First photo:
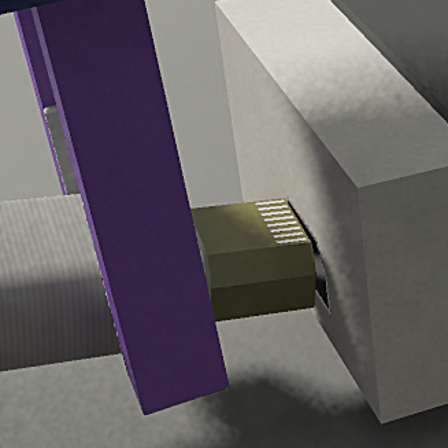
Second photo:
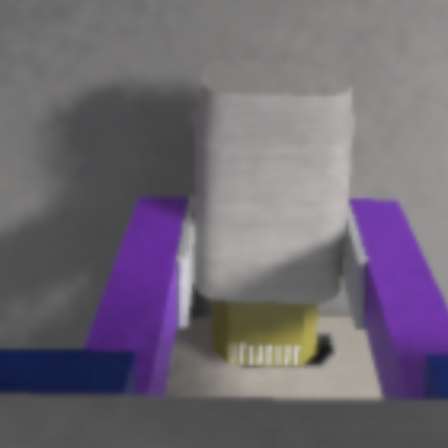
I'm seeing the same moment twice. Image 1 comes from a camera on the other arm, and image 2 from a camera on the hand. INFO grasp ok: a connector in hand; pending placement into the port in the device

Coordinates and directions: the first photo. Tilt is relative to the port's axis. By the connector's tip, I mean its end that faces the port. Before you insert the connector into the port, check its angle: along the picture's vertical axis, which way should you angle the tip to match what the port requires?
Up
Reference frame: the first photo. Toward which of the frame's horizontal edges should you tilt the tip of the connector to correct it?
Toward the top edge
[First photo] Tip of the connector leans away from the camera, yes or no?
Yes
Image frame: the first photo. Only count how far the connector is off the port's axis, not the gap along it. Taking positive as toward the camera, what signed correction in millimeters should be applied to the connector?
-3.6 mm
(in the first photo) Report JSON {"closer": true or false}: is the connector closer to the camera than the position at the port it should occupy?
{"closer": true}
